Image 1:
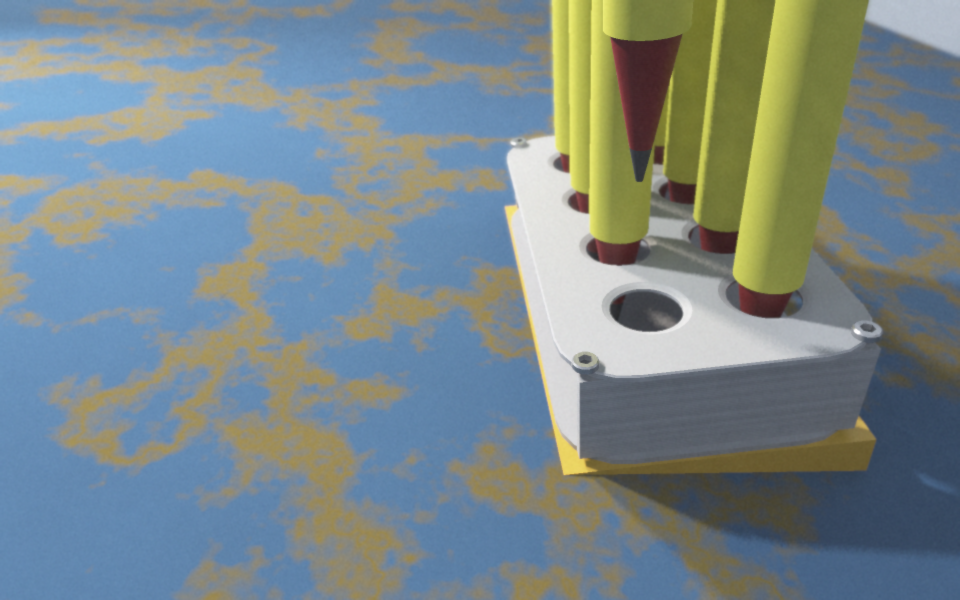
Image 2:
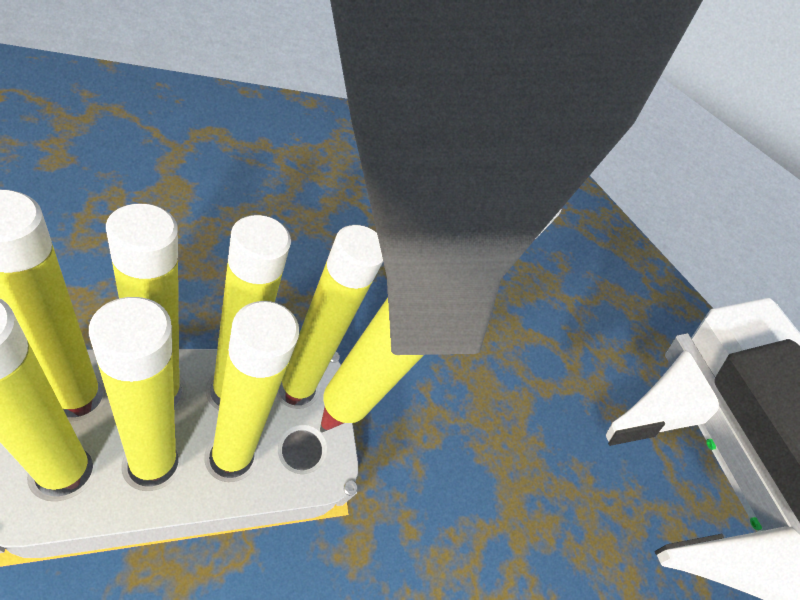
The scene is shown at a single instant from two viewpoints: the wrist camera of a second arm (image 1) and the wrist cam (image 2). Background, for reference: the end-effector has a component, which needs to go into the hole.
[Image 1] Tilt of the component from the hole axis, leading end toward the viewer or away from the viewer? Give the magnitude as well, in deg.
2° away
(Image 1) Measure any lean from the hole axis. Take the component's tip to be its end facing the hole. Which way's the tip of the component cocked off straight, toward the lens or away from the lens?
Away
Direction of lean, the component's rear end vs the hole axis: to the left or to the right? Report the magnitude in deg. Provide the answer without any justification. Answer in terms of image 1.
1° left
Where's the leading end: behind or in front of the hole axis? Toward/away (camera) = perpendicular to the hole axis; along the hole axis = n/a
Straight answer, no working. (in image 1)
In front
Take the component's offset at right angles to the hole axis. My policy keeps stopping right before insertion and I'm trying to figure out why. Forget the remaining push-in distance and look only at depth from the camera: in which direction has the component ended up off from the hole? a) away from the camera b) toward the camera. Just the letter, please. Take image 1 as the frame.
b
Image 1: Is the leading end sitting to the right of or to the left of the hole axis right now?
Left
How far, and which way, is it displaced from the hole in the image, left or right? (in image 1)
3 mm left
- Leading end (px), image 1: [639, 180]
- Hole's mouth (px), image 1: [646, 306]
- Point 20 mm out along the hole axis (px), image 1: [651, 237]
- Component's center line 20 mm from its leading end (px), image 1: [643, 91]
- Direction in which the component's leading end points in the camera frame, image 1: [0.10, 0.79, 0.61]
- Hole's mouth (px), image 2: [302, 448]
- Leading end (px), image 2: [321, 430]
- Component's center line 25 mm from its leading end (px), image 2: [340, 407]
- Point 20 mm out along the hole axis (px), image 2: [312, 434]
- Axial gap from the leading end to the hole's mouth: 3.5 cm
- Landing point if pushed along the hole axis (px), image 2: [304, 457]
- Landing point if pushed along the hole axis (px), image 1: [631, 309]
